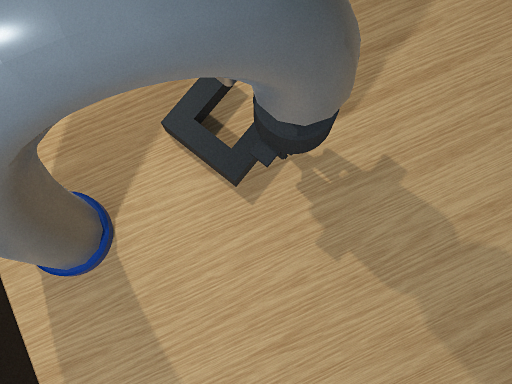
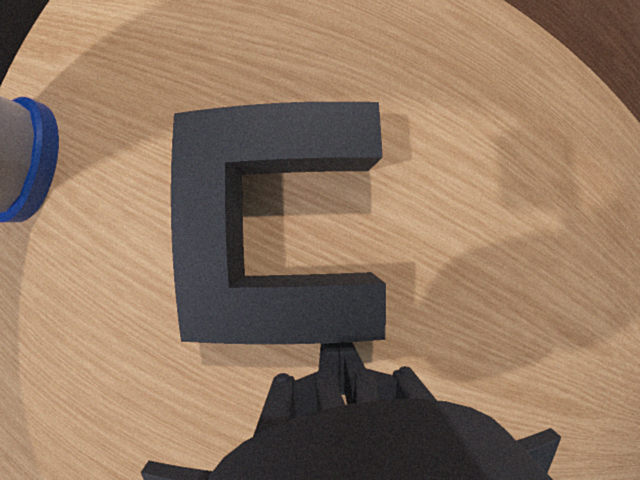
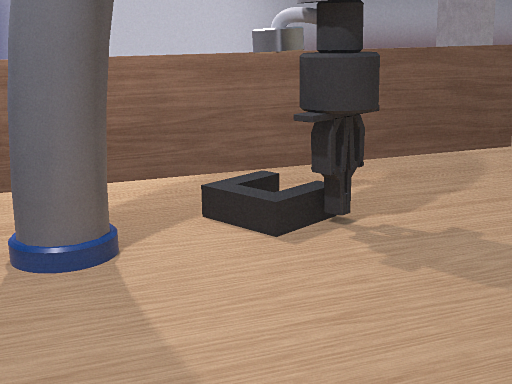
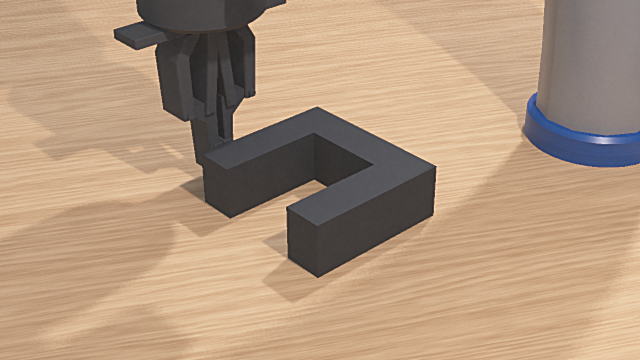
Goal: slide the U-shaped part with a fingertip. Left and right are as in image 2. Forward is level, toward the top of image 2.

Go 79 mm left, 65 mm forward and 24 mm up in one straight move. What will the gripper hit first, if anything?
The U-shaped part
